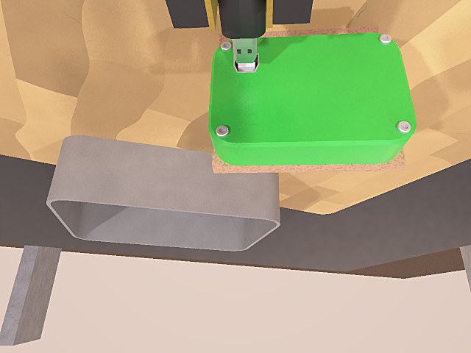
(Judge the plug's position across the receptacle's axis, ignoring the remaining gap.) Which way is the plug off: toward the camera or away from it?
Toward the camera, 3.7 mm.
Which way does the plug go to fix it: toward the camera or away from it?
Away from the camera, 3.7 mm.
